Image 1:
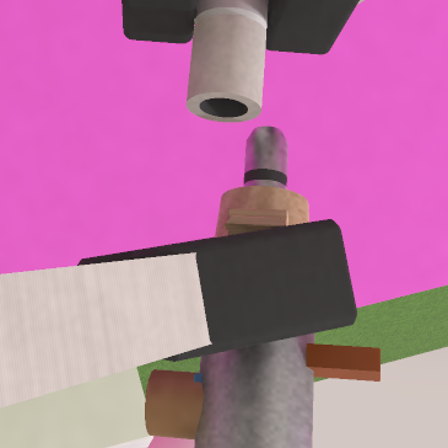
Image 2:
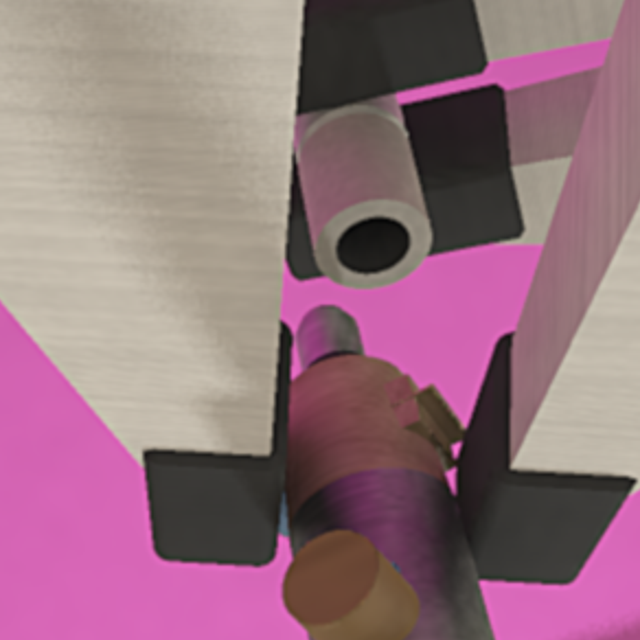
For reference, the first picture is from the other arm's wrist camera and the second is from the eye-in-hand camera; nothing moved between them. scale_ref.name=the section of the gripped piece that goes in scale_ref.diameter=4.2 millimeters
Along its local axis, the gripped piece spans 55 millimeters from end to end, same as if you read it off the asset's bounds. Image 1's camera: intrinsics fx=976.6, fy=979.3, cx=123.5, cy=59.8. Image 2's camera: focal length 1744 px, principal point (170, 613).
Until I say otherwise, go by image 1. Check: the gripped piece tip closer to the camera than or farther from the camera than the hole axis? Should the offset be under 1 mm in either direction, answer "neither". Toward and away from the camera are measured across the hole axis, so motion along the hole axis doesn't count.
farther

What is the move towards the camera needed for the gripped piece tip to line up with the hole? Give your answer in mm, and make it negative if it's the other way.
4.9

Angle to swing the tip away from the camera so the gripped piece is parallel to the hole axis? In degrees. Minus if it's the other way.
-2.0

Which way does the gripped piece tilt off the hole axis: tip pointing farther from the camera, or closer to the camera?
farther

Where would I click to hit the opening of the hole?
(223, 107)

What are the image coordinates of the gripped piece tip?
(267, 132)

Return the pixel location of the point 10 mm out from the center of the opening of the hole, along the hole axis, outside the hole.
(215, 205)

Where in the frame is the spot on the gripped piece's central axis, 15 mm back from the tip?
(260, 277)

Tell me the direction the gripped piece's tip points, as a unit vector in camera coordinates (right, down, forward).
[0.11, -0.88, 0.46]

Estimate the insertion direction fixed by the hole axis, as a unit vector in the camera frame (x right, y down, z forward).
[0.12, -0.90, 0.43]

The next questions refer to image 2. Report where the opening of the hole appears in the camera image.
(373, 245)

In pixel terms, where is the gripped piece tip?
(323, 321)

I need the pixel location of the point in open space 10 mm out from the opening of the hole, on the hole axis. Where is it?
(398, 359)

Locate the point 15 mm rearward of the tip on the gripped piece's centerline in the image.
(365, 494)

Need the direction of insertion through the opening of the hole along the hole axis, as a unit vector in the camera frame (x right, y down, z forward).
[-0.08, -0.80, 0.59]

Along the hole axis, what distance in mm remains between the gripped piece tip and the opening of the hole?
0.2 mm

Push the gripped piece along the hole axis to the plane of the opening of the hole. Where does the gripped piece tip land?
(323, 319)

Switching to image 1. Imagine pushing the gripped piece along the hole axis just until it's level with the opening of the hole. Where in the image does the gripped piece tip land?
(267, 130)

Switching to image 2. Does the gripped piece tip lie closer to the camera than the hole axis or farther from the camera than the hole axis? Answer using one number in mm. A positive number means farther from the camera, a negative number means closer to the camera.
5.3

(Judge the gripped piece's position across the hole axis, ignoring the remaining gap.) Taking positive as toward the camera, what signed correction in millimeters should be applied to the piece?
+5.3 mm

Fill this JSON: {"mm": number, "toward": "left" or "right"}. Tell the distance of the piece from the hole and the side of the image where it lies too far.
{"mm": 4.0, "toward": "left"}

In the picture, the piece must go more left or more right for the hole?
More right
